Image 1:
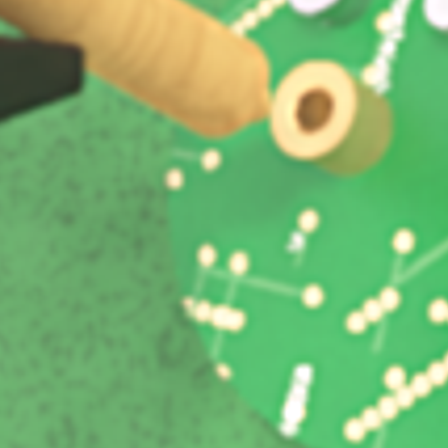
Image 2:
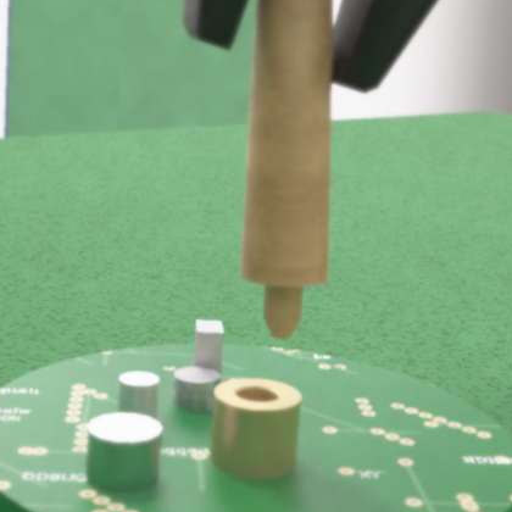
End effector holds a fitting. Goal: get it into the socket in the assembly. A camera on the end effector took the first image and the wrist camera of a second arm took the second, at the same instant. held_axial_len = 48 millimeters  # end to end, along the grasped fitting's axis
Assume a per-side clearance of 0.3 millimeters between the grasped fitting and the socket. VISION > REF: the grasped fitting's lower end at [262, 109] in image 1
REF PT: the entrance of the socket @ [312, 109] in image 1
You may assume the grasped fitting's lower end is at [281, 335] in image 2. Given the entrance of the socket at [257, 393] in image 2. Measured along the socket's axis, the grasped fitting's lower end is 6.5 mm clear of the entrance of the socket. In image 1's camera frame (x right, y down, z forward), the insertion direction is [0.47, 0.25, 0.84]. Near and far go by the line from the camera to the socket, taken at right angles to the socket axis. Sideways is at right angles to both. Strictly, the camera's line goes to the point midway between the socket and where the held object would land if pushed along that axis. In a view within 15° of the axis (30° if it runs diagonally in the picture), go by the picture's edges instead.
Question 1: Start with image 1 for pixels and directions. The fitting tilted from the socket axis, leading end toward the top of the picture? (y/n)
No

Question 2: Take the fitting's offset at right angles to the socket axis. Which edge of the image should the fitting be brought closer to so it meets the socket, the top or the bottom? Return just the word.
top

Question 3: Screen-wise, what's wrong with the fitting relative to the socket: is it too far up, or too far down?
It's too far down on the screen.
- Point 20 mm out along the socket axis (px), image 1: [182, 41]
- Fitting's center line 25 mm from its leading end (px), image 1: [87, 9]
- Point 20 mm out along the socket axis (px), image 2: [271, 204]
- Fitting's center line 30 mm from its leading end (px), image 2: [293, 40]
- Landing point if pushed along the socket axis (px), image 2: [277, 396]
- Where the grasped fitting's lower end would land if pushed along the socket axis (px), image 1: [301, 128]
